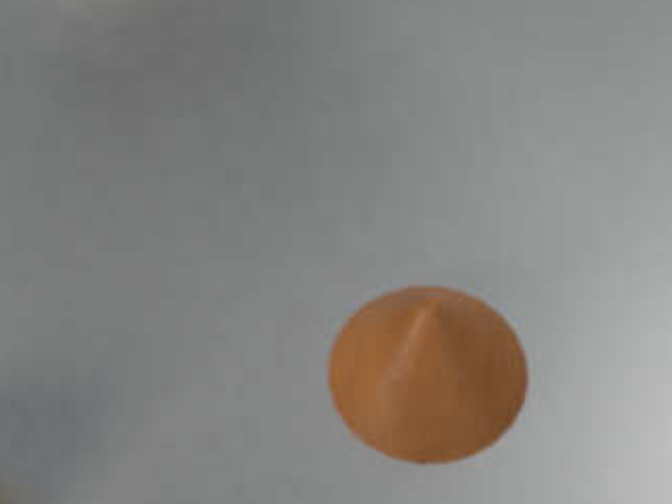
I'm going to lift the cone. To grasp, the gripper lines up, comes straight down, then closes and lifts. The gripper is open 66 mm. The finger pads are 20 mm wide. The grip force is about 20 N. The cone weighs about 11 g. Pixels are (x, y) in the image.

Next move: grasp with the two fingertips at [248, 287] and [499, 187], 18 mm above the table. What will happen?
The fingers miss it, and close on air.
